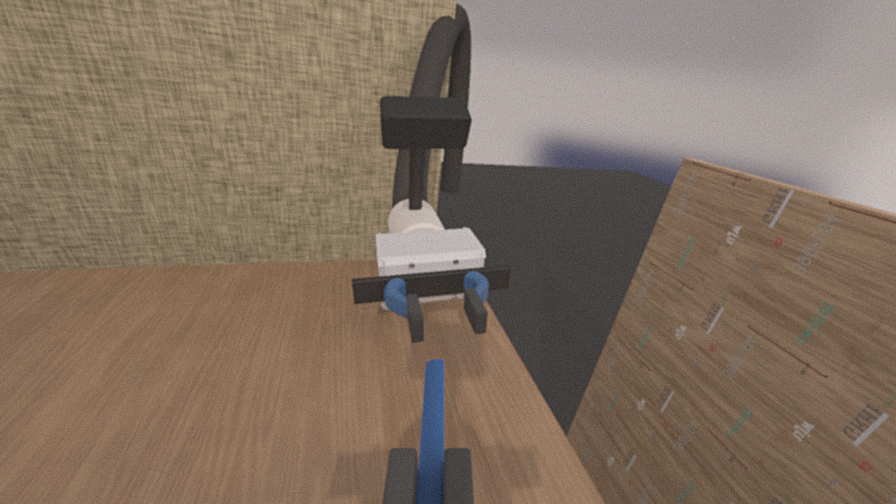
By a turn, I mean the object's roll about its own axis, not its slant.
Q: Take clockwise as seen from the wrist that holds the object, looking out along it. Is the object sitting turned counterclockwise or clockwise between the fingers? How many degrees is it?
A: Counterclockwise, 19 degrees
